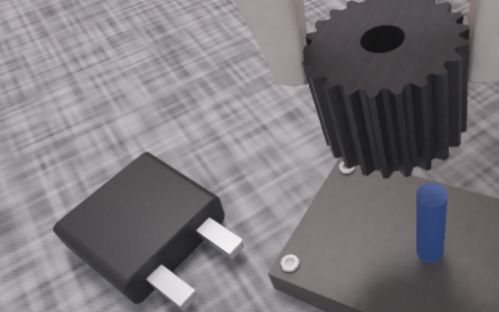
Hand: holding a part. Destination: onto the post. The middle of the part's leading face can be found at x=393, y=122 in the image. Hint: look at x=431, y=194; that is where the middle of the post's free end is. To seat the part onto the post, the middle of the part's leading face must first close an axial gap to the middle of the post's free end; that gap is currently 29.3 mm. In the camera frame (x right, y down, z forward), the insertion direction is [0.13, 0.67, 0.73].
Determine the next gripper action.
Swing the part's back end 3° right and 3° away from the camera, pivoting on its leading end. Shift the part 9 mm right and 2 mm away from the camera. Then guide it straight on.
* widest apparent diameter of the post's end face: 32 px
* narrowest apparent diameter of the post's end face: 24 px
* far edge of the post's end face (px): x=431, y=182
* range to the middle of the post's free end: 13.7 cm
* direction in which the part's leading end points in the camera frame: [0.19, 0.63, 0.75]
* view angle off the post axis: 38°
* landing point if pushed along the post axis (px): x=397, y=200
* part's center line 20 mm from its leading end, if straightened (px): x=390, y=48
